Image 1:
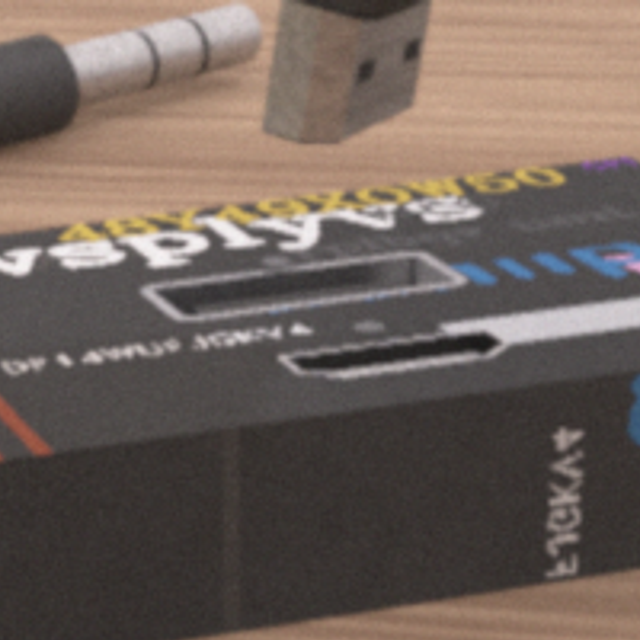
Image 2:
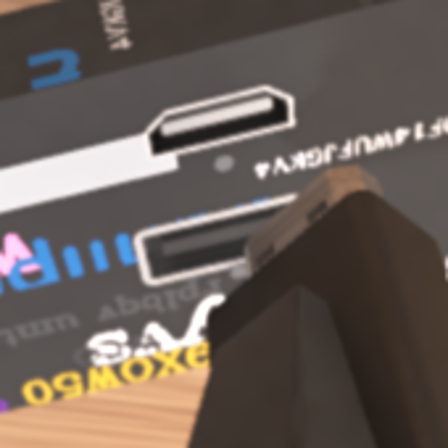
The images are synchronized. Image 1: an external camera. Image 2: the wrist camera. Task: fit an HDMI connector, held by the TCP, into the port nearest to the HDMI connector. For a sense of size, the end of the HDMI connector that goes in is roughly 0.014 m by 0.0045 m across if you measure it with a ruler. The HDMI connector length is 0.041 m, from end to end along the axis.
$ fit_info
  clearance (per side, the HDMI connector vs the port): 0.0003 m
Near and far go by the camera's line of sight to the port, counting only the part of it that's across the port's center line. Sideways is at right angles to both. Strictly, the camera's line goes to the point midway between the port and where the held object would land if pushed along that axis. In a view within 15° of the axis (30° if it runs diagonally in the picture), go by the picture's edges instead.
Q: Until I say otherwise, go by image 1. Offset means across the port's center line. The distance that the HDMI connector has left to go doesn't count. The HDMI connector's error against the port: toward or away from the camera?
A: Toward
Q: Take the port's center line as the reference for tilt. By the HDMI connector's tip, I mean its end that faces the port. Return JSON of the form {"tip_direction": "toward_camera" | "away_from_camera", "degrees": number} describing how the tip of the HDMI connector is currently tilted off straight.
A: {"tip_direction": "away_from_camera", "degrees": 4}
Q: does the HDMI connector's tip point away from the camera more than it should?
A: yes
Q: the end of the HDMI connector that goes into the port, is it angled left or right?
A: left
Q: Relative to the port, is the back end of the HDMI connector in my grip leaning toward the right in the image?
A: Yes
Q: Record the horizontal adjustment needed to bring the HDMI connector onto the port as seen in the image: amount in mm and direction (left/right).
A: 3.7 mm right
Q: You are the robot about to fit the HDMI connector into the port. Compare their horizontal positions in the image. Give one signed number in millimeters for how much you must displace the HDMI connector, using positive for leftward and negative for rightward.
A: -3.7 mm
